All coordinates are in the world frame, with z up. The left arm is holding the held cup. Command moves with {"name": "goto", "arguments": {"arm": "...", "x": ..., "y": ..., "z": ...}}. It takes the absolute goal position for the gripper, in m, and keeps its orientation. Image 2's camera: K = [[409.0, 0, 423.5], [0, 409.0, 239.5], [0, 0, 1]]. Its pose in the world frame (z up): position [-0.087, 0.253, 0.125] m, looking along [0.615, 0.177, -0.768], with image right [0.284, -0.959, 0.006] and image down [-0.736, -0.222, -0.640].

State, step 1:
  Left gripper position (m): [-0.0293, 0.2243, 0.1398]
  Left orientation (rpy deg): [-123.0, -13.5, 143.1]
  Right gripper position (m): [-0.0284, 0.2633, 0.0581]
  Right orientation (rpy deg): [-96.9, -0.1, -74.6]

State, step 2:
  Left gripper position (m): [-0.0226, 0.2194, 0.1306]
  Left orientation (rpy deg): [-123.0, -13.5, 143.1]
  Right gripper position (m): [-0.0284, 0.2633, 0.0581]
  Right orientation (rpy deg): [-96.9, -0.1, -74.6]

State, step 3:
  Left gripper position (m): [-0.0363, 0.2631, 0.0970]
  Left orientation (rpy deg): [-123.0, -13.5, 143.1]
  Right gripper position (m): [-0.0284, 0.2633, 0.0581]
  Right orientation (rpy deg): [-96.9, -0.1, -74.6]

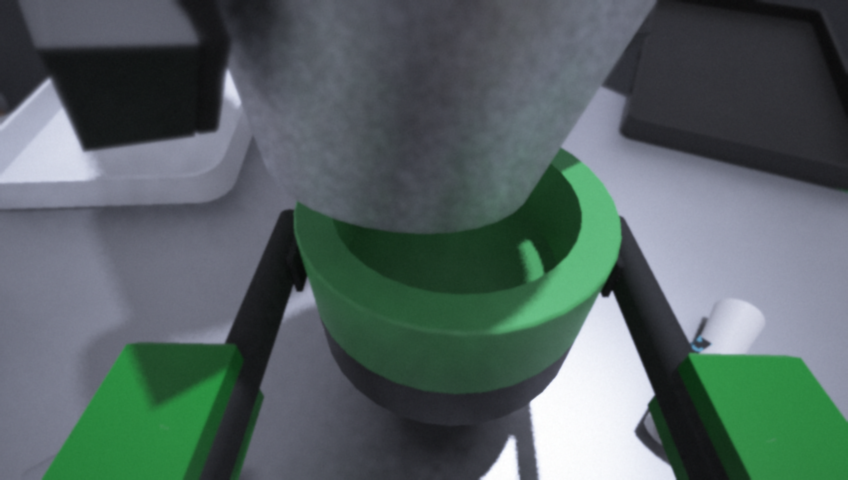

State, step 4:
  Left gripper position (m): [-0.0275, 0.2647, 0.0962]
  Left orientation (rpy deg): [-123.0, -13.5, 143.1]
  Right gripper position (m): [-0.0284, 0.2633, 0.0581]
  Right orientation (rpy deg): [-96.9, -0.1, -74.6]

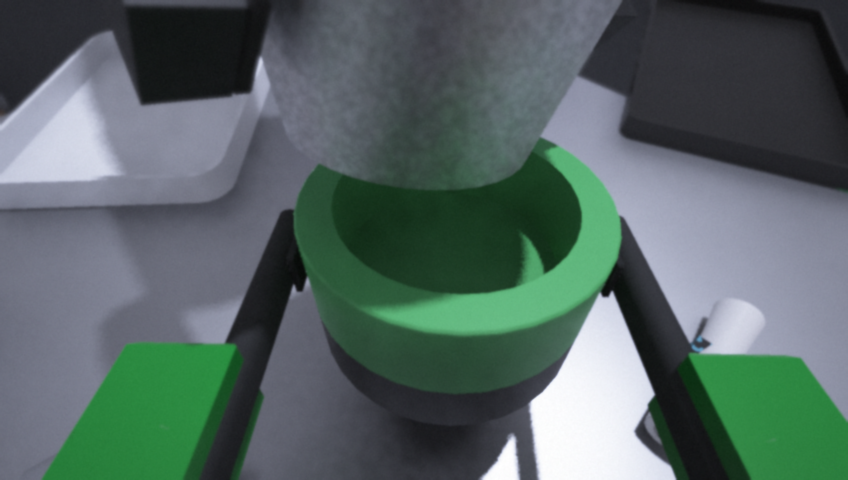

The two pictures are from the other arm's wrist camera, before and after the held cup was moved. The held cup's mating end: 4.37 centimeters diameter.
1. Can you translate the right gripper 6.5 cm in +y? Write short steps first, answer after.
Now at [-0.0284, 0.2633, 0.0581]
Move by [0.0000, 0.0650, 0.0000]
x: -0.0284 + 0.0000 = -0.0284
y: 0.2633 + 0.0650 = 0.3283
z: 0.0581 + 0.0000 = 0.0581
Answer: {"name": "goto", "arguments": {"arm": "right", "x": -0.0284, "y": 0.3283, "z": 0.0581}}
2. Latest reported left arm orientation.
[-123.0, -13.5, 143.1]
